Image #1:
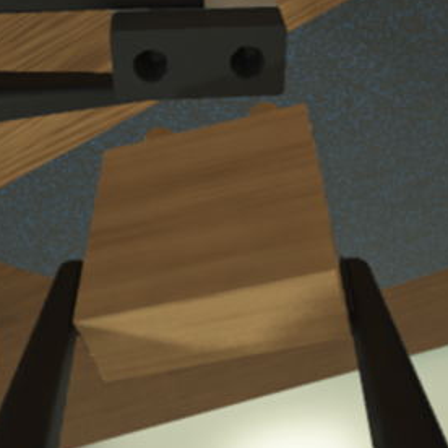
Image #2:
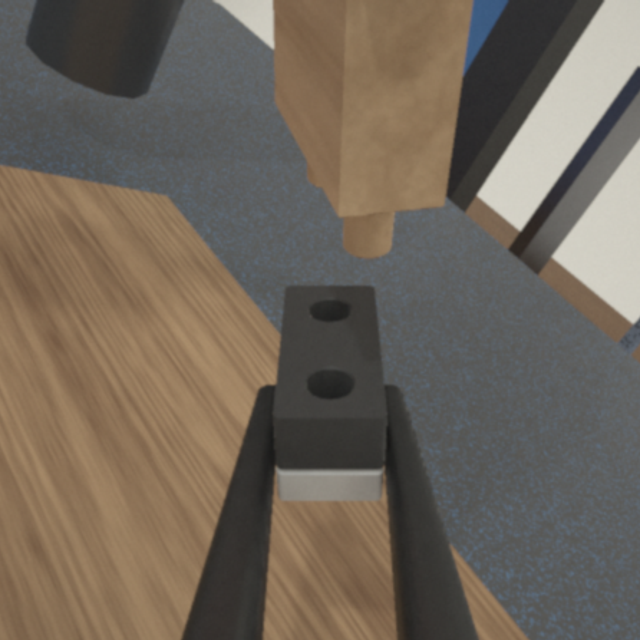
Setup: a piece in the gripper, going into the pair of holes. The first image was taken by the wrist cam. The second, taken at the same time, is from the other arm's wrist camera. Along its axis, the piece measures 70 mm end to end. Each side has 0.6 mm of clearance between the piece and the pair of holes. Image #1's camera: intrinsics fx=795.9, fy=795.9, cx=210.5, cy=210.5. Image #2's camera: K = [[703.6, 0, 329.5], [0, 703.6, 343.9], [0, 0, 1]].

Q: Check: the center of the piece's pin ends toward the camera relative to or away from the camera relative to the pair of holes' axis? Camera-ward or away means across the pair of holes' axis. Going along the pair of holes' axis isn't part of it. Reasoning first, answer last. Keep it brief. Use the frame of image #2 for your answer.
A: Image #2: leading end at (345, 211), pair of holes at (330, 343)
Image #1: leading end at (212, 128), pair of holes at (199, 64)
Let g be the gap along the axis, d the offset away from image #2's camera, and s the offset to the right in image #2
s ≈ 3.1 mm
In image #2 it looks 25.5 mm out along the axis: 0.82 g + 0.58 d - 0.01 s = 25.5
In image #1 it looks 1.3 mm across the axis (right is positive): 0.99 d - 0.11 s = 1.3
Solving: g = 30.0 mm, d = 1.7 mm
Final answer: away
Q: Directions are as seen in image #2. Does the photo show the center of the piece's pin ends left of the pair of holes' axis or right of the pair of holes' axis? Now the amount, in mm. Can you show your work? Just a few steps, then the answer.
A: Leading end at (345, 211), pair of holes at (330, 343)
Gap along the axis ≈ 30.1 mm
Pushed straight in, it lands at (344, 339)
Its miss has a component of 14.1 px right
Scale that way ≈ 4.6 px/mm
Offset = 14.1 / 4.6 = 3.1 mm
Final answer: 3.1 mm right
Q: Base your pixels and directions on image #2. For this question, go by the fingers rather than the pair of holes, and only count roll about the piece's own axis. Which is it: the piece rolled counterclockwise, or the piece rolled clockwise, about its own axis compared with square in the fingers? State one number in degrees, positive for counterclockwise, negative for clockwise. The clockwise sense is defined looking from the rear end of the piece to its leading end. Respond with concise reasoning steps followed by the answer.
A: Across its leading end, its midline runs from (325, 213) to (366, 209)
Square in the fingers, that would run from (324, 211) to (367, 212)
So it's rolled about 15° counterclockwise
Final answer: 15
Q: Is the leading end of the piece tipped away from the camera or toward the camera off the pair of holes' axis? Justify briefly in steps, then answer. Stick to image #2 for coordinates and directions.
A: If it were straight, the piece would be seen about 65° from end-on
It's seen about 62° from end-on
Its rear end leans 65 - 62 = 3° toward the camera, so its leading end points away from the camera
Final answer: away
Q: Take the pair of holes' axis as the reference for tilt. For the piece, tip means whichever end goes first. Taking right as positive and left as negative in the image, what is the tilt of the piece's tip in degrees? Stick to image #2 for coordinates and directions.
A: -2°
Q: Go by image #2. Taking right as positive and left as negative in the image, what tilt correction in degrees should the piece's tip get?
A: 2°
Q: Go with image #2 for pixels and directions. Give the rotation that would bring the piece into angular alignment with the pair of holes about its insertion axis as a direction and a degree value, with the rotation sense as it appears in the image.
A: clockwise 15 deg
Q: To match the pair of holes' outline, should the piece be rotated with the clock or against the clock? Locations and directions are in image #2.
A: with
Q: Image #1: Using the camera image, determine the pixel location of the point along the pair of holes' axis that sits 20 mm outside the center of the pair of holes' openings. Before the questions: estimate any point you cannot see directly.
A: (203, 98)
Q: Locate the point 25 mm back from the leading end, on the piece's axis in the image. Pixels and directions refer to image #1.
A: (212, 186)
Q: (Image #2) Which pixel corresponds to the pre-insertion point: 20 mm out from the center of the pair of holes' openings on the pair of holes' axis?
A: (330, 261)
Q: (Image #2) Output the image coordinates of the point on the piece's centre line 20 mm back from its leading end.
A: (350, 109)
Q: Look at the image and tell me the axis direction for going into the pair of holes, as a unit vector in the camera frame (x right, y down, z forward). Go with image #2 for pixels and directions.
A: [0.00, 0.82, 0.58]
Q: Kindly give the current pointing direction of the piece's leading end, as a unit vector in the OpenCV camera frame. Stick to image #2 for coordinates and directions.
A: [-0.03, 0.78, 0.63]
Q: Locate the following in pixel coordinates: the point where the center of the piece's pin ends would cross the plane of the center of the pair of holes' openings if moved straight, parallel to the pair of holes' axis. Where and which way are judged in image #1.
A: (205, 74)
